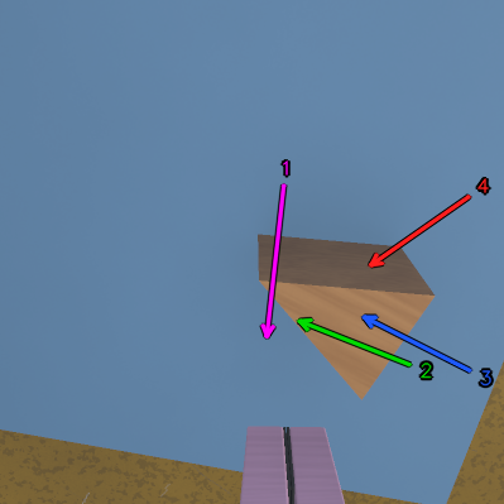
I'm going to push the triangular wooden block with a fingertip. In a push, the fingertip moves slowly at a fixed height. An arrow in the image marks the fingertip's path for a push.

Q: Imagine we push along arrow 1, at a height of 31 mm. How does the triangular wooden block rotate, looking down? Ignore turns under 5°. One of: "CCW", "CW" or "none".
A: CCW
